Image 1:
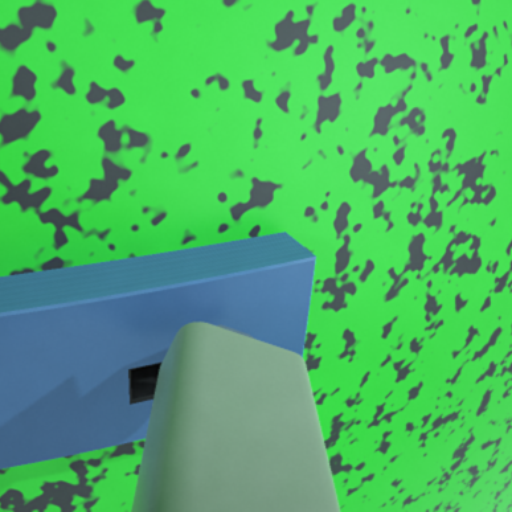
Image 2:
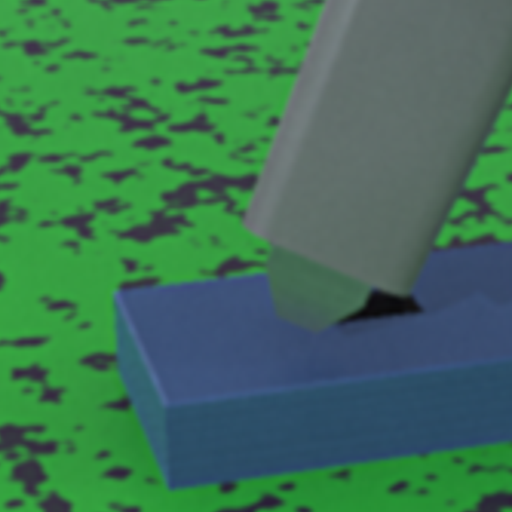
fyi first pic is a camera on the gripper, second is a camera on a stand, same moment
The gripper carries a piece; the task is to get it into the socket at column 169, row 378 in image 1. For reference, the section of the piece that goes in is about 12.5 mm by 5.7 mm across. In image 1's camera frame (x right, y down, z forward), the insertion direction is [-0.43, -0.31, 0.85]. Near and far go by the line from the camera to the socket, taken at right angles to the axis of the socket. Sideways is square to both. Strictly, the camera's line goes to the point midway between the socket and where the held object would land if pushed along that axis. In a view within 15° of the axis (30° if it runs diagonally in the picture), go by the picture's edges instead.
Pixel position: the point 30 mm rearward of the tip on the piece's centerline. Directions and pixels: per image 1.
(234, 469)
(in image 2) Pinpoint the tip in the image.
(297, 322)
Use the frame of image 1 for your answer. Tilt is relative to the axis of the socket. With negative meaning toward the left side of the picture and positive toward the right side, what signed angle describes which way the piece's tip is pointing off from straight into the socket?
+23.2°
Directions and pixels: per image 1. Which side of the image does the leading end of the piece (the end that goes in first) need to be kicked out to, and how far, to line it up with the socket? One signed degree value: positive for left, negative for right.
23.2°
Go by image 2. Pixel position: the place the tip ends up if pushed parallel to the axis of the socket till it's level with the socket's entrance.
(297, 348)
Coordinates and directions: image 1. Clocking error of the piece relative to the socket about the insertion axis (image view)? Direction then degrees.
CW 20.1 deg
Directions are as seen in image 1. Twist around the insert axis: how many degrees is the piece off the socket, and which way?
20.1°, clockwise
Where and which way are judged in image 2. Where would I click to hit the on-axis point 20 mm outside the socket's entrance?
(354, 155)
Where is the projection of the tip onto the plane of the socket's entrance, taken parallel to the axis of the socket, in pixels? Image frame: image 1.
(223, 323)
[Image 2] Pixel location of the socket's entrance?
(357, 306)
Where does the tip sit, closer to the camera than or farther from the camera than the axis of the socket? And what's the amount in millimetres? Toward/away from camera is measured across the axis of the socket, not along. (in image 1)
Closer, 3.3 mm
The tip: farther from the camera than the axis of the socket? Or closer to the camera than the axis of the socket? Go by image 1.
Closer
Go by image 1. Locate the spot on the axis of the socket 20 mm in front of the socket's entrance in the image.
(218, 453)
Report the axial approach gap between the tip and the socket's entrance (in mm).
3.5 mm
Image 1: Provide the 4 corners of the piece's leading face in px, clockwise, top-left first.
(220, 324), (249, 334), (243, 344), (215, 334)
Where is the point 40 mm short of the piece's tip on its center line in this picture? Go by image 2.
(431, 14)
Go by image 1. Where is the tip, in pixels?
(232, 334)
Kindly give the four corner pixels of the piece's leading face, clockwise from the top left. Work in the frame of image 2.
(277, 311), (317, 328), (316, 333), (276, 316)
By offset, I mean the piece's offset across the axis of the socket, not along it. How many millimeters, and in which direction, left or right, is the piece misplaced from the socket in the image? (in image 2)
7.3 mm, left
